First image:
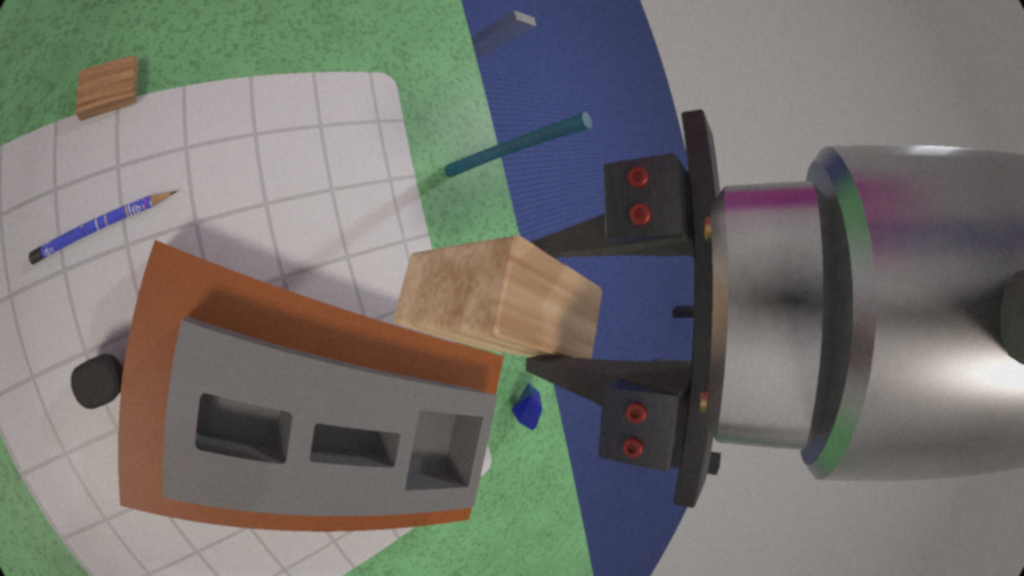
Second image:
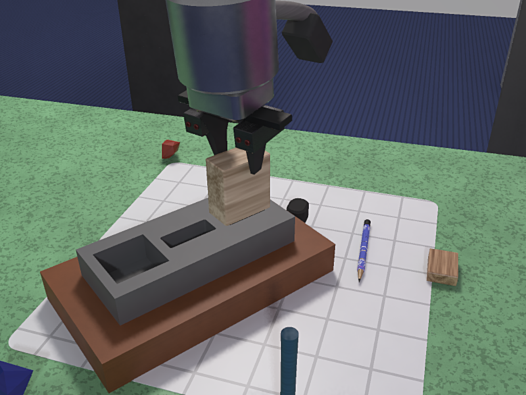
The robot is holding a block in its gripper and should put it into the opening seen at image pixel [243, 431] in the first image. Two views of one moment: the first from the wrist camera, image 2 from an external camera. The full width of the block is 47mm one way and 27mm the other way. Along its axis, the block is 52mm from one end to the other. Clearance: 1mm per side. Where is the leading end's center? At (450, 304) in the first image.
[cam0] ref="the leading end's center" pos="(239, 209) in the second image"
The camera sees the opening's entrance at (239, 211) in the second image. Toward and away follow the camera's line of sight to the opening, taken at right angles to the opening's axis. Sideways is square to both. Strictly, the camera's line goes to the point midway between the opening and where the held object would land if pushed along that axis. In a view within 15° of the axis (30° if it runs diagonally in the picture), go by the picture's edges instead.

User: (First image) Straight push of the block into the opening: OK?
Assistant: Not yet. Move the block 95.9 mm down in the image and 26.5 mm closer to the camera. Then push it straight in.
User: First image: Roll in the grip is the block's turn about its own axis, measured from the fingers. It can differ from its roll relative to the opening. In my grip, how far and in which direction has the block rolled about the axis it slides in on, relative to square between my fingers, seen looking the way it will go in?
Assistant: 17° clockwise
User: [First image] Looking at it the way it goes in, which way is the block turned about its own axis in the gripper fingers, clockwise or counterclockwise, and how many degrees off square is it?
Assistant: 17° clockwise
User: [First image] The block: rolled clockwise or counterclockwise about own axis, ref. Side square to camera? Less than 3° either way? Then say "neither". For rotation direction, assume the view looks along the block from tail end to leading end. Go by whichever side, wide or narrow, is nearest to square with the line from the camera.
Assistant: clockwise
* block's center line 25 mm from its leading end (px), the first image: (494, 306)
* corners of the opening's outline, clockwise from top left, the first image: (200, 391), (293, 412), (286, 464), (194, 449)
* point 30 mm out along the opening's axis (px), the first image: (251, 455)
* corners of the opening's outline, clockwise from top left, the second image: (213, 213), (250, 198), (266, 209), (228, 225)
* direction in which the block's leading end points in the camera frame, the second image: [0.01, 0.84, 0.54]
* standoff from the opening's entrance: 68.3 mm
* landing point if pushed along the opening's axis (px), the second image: (241, 271)
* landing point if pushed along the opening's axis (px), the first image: (376, 302)
